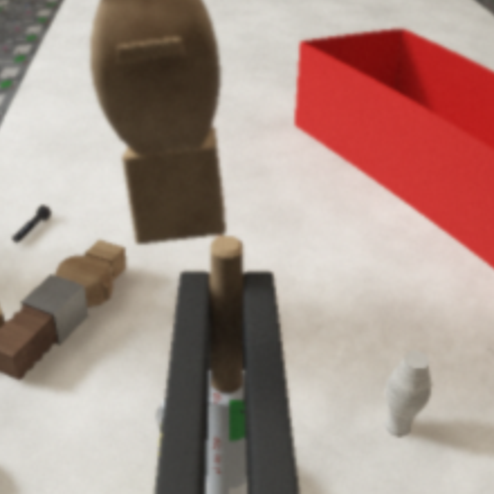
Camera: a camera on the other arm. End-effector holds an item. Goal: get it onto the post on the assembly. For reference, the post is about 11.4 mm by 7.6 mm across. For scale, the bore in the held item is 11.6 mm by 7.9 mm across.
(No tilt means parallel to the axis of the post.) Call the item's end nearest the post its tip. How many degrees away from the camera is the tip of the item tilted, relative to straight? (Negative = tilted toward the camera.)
-3.0°

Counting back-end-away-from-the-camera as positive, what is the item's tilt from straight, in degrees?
3.0 degrees

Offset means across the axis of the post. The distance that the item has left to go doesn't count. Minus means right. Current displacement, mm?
8 mm

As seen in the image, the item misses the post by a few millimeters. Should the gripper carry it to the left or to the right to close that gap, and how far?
To the right, 8 mm

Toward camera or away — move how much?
36 mm away from the camera.

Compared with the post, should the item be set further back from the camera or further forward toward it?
Further back

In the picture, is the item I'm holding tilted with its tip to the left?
No

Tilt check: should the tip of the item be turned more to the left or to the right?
left

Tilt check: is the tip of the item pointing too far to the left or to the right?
right
